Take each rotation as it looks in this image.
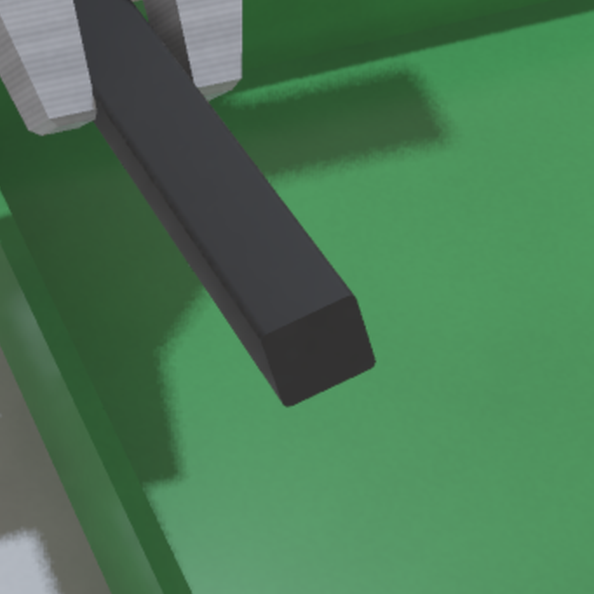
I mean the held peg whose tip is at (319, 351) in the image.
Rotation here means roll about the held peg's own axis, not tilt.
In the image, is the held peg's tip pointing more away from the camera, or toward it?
Toward
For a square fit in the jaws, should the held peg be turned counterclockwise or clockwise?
Clockwise
